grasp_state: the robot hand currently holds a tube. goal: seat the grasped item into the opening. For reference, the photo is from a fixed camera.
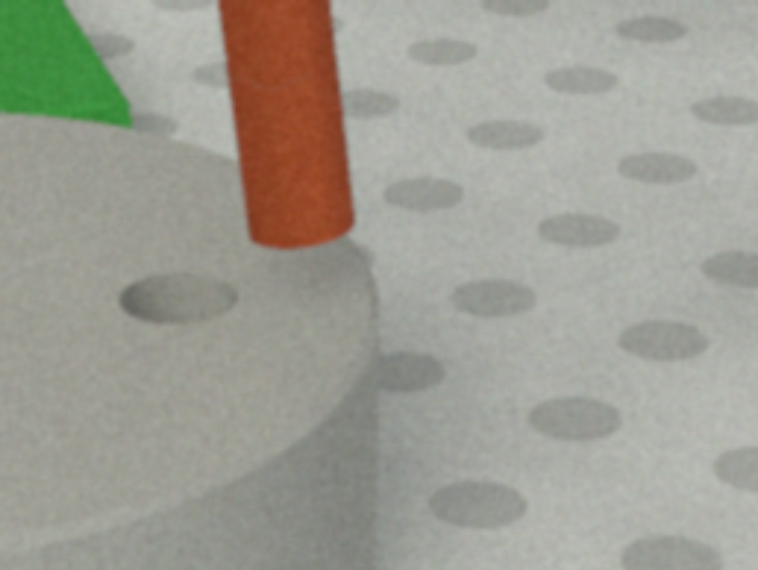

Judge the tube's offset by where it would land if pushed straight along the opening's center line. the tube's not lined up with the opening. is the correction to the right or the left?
to the left
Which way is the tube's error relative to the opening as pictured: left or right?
Right
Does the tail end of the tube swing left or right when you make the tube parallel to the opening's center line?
Right
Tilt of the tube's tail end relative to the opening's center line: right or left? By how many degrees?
Left, 7°
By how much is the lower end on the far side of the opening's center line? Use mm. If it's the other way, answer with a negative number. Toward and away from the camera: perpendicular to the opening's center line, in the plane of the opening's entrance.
-3.4
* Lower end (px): (302, 228)
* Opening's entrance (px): (178, 298)
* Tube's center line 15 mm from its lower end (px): (283, 76)
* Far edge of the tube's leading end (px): (301, 208)
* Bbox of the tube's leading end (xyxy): [248, 207, 356, 249]
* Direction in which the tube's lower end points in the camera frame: [0.16, 0.85, 0.50]
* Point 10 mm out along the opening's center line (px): (176, 203)
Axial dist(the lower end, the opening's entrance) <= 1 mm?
No
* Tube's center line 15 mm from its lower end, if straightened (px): (302, 78)
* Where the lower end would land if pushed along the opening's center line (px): (301, 311)
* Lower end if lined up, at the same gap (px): (176, 216)
